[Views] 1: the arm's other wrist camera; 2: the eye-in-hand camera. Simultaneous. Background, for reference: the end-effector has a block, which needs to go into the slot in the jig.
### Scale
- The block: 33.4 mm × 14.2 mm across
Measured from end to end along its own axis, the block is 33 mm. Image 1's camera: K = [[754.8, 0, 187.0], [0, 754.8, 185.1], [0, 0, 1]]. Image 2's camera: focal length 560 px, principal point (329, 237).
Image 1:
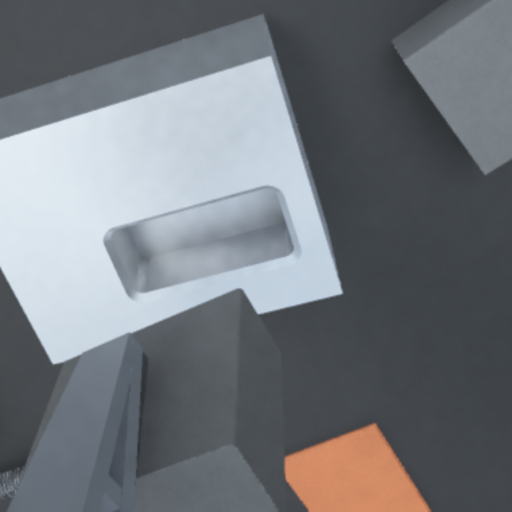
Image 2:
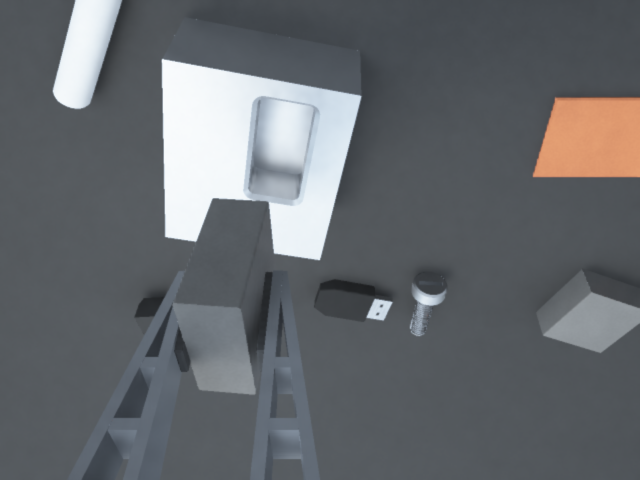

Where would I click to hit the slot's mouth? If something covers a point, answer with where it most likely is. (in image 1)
(202, 246)

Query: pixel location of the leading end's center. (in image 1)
(170, 358)

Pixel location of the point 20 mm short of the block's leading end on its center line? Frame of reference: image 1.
(154, 448)

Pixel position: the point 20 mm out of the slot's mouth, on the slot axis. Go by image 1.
(199, 304)

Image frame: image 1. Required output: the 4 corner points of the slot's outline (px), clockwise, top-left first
(106, 235), (274, 189), (296, 257), (135, 299)

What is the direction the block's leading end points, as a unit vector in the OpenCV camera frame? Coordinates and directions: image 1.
[0.09, -0.42, 0.90]

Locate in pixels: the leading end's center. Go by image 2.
(247, 247)

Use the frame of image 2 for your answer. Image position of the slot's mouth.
(279, 155)

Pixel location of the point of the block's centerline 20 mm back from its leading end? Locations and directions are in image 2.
(230, 307)

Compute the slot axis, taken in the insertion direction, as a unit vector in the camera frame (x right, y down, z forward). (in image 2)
[0.03, -0.69, 0.72]

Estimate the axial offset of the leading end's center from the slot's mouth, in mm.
39.2

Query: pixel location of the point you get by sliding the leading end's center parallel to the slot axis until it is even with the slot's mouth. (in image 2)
(263, 160)

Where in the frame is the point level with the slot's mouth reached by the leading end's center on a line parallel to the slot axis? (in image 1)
(182, 232)

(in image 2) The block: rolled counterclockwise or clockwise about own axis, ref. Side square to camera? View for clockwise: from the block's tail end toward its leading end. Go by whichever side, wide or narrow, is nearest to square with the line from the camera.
Counterclockwise

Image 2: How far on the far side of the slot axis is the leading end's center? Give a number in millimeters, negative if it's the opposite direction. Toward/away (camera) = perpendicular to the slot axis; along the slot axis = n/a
2.9

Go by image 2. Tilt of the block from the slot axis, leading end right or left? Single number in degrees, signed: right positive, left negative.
4

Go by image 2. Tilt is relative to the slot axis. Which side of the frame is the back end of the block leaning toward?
Left

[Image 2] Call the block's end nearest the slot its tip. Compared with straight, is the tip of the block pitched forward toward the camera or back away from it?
The tip is pitched forward toward the camera.

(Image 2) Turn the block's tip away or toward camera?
away

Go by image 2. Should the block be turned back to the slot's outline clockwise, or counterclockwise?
clockwise

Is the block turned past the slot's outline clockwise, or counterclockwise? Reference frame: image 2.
counterclockwise

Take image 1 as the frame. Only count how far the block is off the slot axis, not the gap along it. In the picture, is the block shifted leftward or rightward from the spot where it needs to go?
It's shifted leftward.

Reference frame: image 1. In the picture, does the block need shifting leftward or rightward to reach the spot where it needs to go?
It needs shifting rightward.

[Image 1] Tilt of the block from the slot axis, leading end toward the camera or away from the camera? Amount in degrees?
3° away
